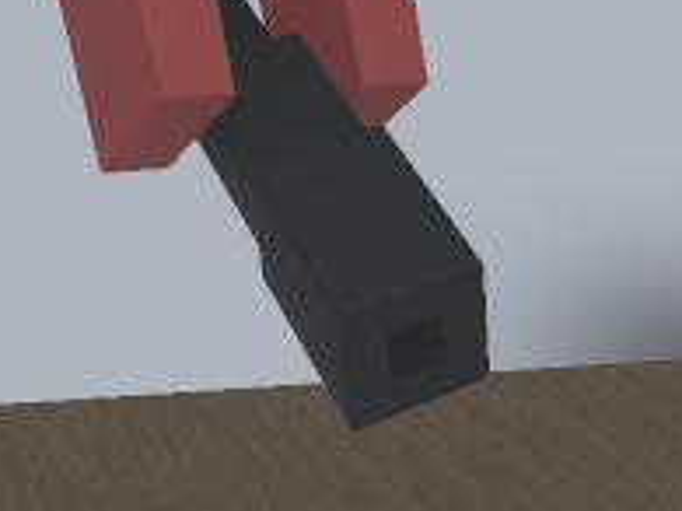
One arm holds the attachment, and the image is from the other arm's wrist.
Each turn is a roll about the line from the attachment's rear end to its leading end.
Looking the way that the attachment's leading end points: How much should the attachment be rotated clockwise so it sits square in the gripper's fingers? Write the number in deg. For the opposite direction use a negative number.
-17.7

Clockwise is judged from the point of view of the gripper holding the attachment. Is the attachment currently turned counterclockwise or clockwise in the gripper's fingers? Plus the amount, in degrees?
17.7° clockwise

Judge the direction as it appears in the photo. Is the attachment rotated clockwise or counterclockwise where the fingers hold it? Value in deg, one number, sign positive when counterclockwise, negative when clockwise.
17.7

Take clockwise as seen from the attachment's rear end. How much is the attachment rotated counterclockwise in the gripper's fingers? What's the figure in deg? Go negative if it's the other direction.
-17.7
